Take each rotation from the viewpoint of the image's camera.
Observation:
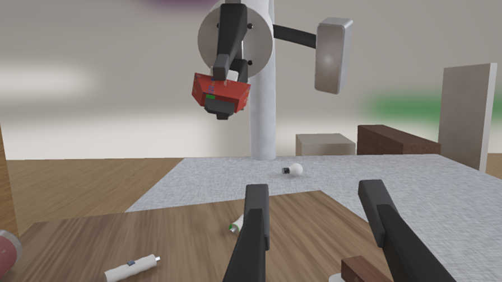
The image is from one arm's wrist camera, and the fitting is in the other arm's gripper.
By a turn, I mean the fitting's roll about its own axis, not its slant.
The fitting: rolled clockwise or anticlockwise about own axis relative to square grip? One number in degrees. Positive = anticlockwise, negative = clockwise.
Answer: -14
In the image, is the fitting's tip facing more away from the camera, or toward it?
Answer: toward
